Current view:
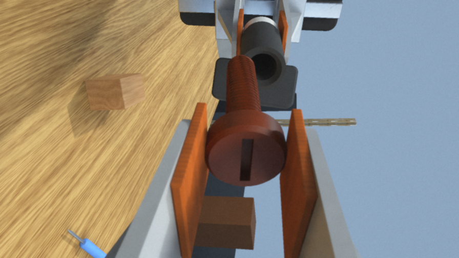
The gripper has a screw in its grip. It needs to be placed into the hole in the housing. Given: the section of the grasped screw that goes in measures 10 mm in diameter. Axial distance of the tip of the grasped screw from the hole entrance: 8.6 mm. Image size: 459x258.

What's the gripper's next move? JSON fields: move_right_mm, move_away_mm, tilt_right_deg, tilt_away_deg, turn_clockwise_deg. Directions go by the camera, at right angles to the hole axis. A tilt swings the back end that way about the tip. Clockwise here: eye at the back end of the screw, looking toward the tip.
{"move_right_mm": 7.9, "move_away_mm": 4.9, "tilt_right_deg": -4, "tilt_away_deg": 0, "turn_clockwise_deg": 0}
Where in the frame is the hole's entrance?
[262, 69]
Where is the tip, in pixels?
[240, 67]
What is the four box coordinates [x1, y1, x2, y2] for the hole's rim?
[247, 55, 277, 82]
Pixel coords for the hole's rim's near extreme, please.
[262, 55]
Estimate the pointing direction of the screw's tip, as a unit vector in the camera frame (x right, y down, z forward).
[0.00, -0.61, 0.79]
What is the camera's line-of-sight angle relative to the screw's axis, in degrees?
26
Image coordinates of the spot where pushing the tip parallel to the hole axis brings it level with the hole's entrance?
[241, 57]
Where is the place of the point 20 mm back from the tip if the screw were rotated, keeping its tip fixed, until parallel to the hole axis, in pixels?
[238, 96]
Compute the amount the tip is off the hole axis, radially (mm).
9.3
